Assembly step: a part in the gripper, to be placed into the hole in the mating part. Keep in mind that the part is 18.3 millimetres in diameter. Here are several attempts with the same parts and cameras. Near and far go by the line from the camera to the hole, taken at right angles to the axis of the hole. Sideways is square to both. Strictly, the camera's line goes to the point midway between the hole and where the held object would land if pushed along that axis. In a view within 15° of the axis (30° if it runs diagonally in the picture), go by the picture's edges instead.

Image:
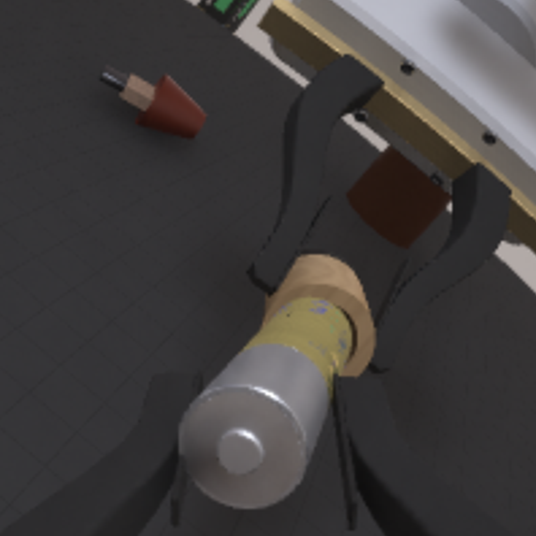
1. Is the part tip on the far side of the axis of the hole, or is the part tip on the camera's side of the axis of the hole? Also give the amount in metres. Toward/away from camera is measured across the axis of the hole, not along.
0.0043 m to the camera's side
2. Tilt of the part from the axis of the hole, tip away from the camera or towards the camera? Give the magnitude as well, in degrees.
7 deg away
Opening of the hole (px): [318, 339]

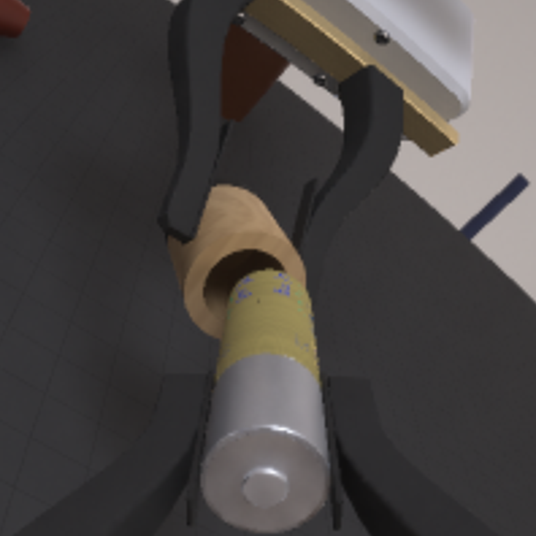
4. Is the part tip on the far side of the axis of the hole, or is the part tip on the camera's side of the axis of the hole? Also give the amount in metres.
0.0054 m to the far side
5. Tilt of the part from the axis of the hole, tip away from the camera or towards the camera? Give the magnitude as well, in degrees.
13 deg away
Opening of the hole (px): [246, 288]

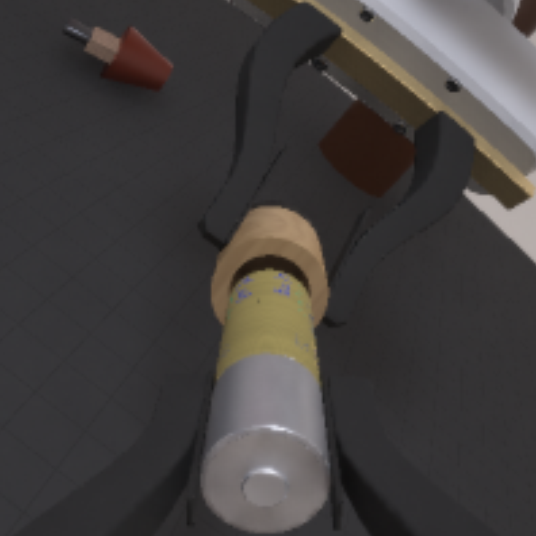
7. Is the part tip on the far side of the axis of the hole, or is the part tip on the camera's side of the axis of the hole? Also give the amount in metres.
0.0000 m
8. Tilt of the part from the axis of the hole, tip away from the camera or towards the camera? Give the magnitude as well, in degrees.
0 deg
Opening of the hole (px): [269, 293]

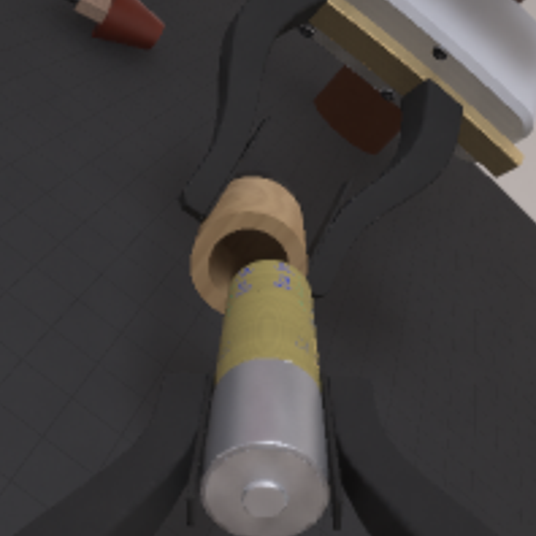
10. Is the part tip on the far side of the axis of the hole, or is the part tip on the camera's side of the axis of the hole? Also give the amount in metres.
0.0018 m to the far side
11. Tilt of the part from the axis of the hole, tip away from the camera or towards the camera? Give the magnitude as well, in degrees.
0 deg
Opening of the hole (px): [248, 267]
